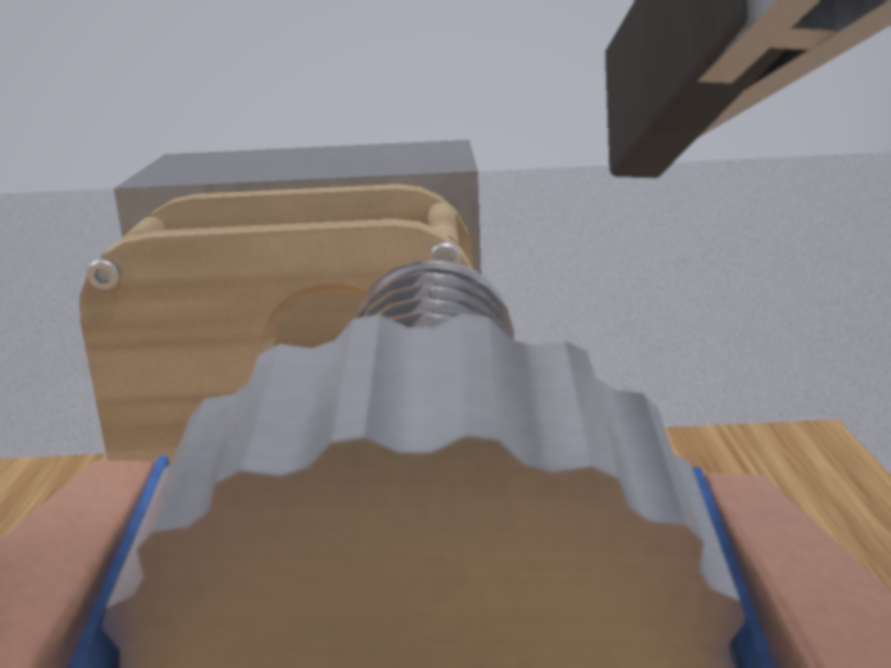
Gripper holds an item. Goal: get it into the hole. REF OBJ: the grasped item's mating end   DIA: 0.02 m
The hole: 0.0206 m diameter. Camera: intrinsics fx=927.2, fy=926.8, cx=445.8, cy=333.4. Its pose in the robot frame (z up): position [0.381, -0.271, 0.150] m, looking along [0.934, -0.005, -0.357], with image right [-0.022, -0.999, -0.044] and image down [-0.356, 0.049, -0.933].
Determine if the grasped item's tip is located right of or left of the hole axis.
right
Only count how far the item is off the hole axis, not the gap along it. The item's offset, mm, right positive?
13.6 mm
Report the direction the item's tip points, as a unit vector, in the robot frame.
[0.99, -0.03, 0.17]
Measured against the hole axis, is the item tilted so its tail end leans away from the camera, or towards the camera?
away
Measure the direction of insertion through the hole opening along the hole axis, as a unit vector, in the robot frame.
[1.00, 0.00, 0.00]
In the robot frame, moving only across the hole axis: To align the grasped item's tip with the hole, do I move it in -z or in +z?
-z
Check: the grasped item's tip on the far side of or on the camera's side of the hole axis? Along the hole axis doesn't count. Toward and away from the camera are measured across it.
camera's side
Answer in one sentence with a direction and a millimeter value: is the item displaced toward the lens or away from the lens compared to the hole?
It is displaced 19.1 mm toward the lens.
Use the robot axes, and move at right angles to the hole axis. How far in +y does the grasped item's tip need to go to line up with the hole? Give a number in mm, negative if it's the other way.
16.9
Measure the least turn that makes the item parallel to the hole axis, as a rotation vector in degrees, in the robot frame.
[0, 10, 2]
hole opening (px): (334, 354)
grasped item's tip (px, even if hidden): (434, 327)
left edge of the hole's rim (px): (271, 346)
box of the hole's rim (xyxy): [271, 295, 396, 410]
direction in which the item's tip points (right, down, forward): [0.00, -0.51, 0.86]
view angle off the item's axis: 30°
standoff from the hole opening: 32.8 mm
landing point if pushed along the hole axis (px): (432, 255)
